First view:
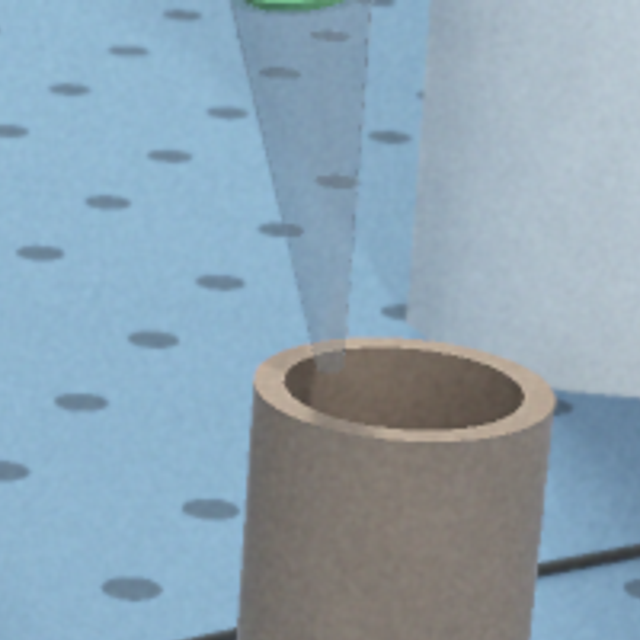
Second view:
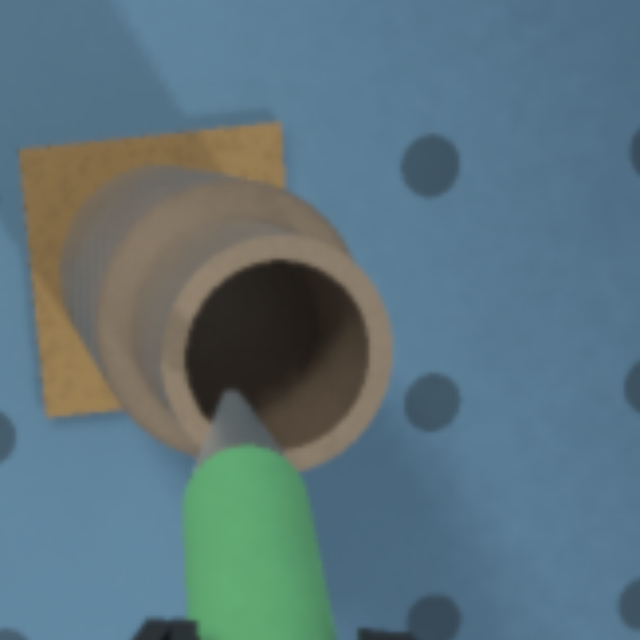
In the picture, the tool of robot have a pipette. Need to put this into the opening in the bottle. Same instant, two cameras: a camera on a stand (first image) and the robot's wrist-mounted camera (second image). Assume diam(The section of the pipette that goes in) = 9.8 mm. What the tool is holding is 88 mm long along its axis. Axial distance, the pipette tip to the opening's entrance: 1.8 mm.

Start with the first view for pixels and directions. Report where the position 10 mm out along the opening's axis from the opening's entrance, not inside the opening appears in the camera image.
(415, 254)

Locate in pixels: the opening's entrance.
(403, 387)

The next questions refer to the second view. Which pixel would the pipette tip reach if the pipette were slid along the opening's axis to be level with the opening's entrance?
(229, 397)

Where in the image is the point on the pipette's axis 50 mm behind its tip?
(257, 605)

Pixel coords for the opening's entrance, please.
(277, 357)

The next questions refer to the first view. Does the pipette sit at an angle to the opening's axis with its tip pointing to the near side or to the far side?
far side

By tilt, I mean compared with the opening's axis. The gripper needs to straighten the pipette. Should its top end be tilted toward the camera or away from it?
away

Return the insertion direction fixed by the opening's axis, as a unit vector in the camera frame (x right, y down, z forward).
[-0.04, 0.90, 0.44]

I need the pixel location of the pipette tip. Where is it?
(330, 367)

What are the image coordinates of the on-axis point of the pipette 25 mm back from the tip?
(304, 35)

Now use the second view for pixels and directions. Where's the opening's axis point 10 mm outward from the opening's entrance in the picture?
(294, 369)

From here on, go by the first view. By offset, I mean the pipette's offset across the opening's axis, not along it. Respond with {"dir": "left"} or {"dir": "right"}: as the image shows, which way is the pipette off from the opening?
{"dir": "left"}

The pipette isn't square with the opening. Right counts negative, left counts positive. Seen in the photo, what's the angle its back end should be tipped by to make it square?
-8°

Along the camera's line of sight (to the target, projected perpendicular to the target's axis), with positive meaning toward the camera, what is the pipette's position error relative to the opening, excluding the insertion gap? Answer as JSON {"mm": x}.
{"mm": 2.0}

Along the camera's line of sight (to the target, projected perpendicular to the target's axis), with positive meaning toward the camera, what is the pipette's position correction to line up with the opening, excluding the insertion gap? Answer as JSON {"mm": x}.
{"mm": -2.0}

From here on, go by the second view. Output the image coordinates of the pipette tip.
(231, 400)

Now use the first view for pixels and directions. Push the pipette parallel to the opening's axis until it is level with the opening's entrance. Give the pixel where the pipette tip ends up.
(328, 391)

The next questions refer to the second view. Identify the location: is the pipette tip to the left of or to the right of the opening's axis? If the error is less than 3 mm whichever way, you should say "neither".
left

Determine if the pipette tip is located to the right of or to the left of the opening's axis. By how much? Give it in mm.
left, 4.4 mm

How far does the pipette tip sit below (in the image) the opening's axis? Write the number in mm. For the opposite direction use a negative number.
3.6

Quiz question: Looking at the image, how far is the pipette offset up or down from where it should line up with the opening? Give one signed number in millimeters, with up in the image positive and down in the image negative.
-3.6 mm
